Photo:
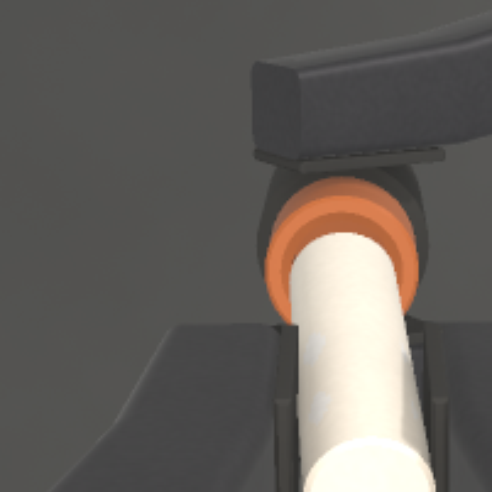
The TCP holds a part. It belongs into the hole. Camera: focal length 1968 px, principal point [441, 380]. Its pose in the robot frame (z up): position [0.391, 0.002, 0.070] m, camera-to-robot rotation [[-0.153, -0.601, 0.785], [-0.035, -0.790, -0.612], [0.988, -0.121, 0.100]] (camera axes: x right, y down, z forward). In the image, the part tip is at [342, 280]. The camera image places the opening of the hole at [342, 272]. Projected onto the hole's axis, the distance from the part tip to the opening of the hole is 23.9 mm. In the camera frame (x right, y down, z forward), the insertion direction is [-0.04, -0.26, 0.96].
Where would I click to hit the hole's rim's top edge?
[341, 222]

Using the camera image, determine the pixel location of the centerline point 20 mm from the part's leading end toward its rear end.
[354, 378]

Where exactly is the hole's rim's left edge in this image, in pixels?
[291, 272]

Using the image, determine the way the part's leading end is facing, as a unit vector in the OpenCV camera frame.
[-0.09, -0.44, 0.90]

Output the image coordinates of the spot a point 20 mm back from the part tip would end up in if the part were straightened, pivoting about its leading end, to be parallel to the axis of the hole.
[340, 334]

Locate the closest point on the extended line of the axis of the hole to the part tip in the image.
[340, 328]

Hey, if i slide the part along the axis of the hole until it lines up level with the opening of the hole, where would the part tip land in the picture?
[344, 229]

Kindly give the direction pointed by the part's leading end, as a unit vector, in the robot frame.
[0.98, -0.20, 0.05]

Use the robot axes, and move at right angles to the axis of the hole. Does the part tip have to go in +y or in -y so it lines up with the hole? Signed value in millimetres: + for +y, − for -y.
-4

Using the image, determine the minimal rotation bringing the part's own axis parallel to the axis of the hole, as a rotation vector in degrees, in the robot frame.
[0, -2, -11]

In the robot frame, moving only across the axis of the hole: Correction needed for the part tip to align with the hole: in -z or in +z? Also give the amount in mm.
1 mm -z

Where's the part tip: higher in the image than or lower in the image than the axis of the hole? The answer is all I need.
Higher

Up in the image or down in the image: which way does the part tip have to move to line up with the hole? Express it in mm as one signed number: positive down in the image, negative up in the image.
4

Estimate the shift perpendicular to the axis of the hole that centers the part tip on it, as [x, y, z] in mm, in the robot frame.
[-1.6, -4.1, -0.7]

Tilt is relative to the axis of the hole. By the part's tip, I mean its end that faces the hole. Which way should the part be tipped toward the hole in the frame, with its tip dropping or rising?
dropping

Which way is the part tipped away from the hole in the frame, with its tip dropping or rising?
rising

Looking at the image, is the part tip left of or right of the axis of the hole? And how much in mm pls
0 mm
